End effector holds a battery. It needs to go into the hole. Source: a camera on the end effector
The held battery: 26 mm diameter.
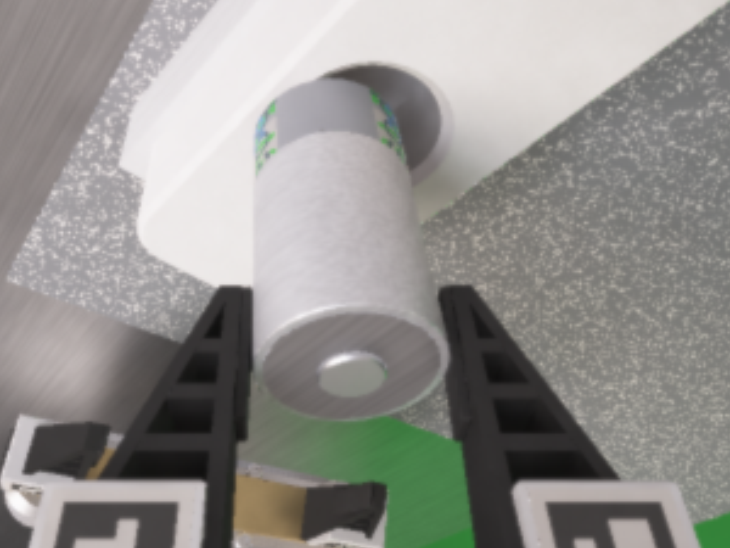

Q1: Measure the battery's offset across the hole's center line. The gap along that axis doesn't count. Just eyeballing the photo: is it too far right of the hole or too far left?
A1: It's too far left.

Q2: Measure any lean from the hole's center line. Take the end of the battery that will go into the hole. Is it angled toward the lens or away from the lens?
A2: Away from the lens

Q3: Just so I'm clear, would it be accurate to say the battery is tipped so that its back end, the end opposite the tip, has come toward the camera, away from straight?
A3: Yes

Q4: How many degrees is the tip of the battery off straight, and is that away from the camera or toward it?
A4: 2°, away from the camera

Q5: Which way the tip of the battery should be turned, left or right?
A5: It should be turned to the right.
